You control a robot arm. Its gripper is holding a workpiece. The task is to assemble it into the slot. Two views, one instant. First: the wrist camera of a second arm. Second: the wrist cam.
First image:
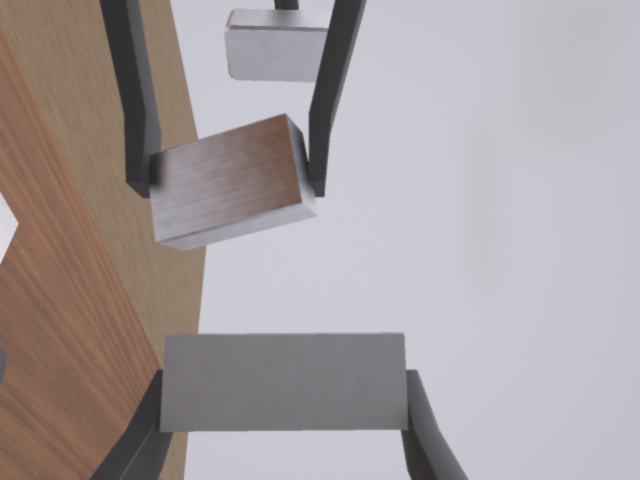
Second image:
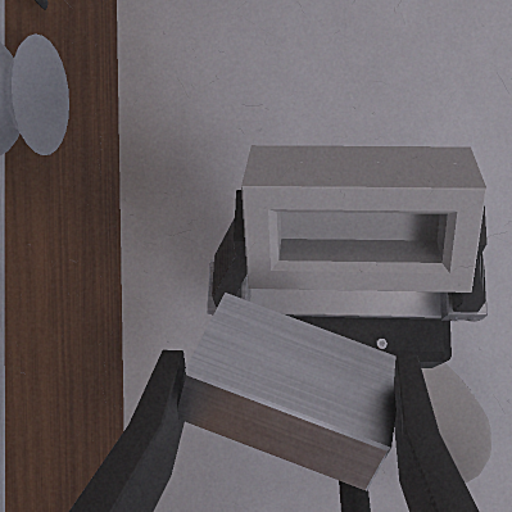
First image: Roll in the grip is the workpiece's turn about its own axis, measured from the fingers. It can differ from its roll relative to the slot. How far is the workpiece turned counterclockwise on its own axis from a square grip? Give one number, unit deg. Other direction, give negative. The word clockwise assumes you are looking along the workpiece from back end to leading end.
-17
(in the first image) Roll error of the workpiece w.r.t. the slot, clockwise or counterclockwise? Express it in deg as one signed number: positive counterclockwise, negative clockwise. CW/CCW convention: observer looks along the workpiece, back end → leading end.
-17
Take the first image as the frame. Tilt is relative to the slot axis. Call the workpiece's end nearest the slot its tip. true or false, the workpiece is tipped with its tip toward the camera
true
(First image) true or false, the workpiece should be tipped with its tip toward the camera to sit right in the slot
false
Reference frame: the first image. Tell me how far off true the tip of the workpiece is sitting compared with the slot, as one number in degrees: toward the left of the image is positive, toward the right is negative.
-10°
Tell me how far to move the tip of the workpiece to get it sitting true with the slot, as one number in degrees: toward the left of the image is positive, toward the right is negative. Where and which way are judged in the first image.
10°
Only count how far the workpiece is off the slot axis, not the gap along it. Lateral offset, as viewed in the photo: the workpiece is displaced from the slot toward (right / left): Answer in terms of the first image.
Left
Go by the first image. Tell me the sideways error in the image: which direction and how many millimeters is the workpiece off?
Left, 14.6 mm
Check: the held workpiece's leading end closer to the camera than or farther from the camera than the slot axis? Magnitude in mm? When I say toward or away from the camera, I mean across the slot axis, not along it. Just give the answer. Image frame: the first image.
closer, 9.0 mm
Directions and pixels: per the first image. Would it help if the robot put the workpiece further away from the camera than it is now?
Yes
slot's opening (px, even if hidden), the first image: (288, 335)
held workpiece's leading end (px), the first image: (238, 230)
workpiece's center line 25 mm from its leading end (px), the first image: (225, 148)
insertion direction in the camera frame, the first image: [0.01, 0.98, -0.21]
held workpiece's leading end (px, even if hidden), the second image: (305, 345)
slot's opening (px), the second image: (361, 242)
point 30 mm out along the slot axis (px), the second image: (365, 316)
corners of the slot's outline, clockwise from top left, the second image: (276, 215), (448, 217), (443, 267), (278, 264)
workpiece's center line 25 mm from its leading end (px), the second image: (279, 427)
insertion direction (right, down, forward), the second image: [0.04, -0.51, 0.86]
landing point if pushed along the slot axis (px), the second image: (309, 272)
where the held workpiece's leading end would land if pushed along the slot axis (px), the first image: (235, 334)
